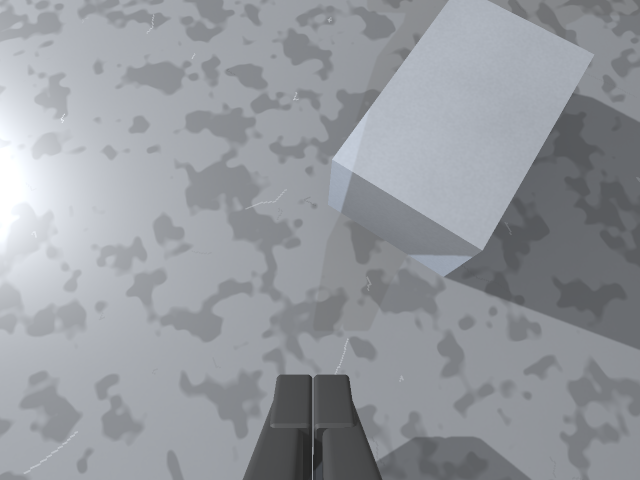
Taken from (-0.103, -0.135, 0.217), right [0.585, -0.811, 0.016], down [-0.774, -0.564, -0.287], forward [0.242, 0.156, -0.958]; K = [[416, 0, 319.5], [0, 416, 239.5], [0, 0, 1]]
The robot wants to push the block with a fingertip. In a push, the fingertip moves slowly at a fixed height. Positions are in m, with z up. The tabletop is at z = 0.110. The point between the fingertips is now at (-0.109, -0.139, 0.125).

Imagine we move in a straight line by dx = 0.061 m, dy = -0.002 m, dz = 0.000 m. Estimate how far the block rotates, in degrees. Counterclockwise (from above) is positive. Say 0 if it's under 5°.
21
